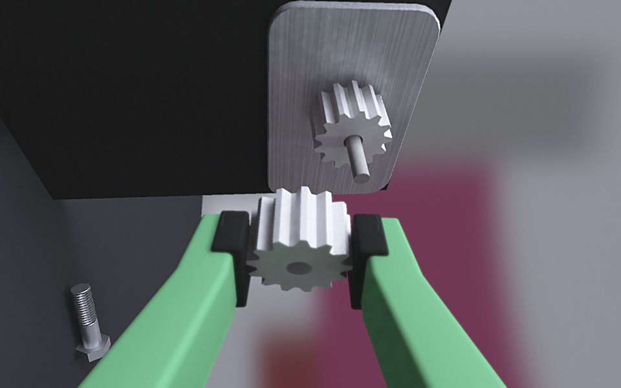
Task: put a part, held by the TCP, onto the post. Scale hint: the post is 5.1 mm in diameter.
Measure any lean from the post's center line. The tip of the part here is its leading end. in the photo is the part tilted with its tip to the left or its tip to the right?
right
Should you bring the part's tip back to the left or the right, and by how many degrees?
The left, 6°
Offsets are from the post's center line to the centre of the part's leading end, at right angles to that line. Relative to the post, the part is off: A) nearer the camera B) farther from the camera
A
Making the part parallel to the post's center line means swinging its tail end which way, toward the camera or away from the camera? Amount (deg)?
Away, 1 degree
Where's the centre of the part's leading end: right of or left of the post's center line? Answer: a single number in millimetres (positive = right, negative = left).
-19.3
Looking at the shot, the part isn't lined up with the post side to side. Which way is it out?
Left
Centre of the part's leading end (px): (300, 217)
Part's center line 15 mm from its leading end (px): (299, 266)
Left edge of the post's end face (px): (353, 180)
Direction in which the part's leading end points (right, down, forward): [0.01, -0.78, 0.62]
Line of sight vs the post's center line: 51 degrees
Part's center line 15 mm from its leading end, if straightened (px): (306, 266)
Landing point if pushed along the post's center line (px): (295, 170)
